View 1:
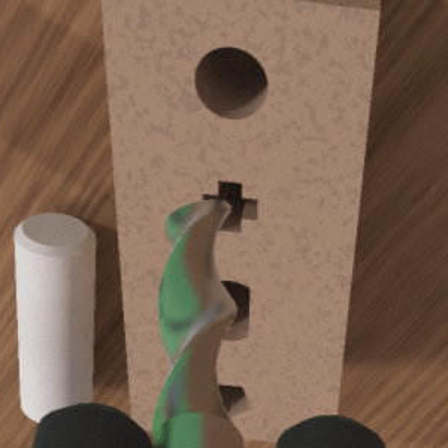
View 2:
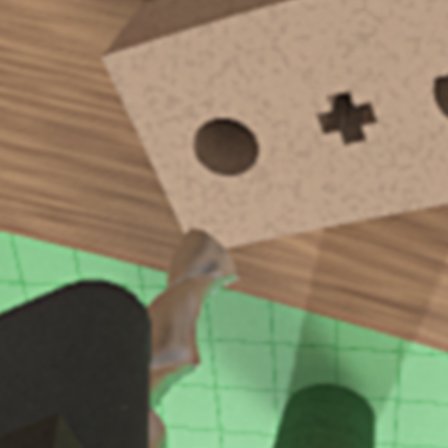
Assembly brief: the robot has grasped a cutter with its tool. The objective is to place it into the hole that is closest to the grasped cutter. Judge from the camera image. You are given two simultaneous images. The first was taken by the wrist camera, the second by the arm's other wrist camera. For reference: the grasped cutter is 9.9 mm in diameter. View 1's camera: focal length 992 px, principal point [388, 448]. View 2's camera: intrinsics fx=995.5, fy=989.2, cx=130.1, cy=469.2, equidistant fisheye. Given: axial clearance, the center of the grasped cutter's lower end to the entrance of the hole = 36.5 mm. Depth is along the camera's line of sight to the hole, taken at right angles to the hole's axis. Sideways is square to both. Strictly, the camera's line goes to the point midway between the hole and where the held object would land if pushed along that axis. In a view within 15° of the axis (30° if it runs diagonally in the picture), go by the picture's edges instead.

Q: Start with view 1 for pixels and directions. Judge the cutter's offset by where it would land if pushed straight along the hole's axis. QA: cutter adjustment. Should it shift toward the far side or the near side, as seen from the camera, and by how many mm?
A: Near side, 4 mm
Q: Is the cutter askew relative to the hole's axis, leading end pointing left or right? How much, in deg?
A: left, 8.3 degrees
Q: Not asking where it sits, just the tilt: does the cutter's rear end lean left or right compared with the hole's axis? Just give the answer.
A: right
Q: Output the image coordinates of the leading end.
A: [198, 216]
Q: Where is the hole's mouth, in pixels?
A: [231, 84]
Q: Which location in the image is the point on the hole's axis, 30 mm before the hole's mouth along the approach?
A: [206, 166]
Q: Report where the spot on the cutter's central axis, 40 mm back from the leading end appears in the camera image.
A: [197, 405]
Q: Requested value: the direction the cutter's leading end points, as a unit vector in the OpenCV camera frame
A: [-0.13, -0.70, 0.70]
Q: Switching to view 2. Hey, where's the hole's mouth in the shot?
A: [225, 147]
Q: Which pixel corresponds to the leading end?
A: [211, 253]
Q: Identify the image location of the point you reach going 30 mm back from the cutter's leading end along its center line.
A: [161, 355]
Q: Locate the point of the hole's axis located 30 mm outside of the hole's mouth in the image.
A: [192, 234]
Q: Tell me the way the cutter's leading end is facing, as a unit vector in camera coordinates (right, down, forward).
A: [0.27, -0.60, 0.75]
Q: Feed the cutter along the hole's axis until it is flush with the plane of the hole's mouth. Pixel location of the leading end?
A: [249, 143]
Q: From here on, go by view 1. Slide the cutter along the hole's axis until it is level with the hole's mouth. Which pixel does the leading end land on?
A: [229, 109]
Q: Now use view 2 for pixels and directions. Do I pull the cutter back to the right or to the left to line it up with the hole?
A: left
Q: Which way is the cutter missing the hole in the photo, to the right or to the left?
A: It's missing it to the right.
